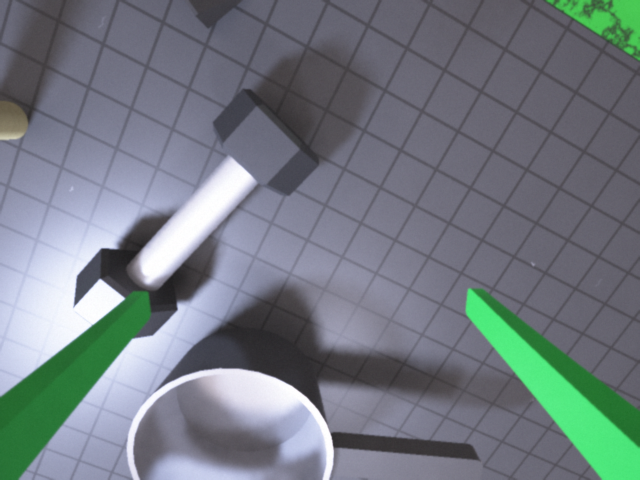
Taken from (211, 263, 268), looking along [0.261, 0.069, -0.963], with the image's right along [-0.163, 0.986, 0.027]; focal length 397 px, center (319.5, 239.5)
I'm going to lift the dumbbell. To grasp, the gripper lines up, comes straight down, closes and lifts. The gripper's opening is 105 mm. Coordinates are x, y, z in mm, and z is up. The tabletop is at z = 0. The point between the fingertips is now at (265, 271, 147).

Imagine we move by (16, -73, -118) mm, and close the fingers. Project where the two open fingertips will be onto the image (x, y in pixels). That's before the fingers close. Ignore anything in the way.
(101, 230) and (274, 229)

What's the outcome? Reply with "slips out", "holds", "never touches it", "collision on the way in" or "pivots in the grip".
slips out
